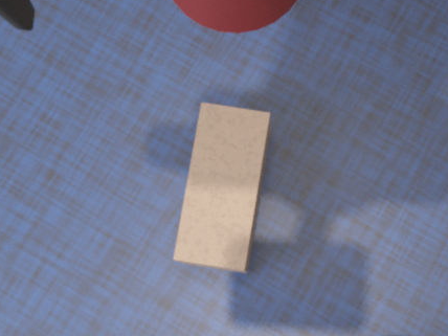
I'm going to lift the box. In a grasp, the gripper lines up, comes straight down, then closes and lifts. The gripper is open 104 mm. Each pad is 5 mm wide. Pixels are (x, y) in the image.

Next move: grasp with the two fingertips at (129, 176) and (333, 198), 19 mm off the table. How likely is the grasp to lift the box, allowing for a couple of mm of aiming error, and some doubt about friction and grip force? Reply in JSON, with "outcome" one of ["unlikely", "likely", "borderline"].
{"outcome": "likely"}
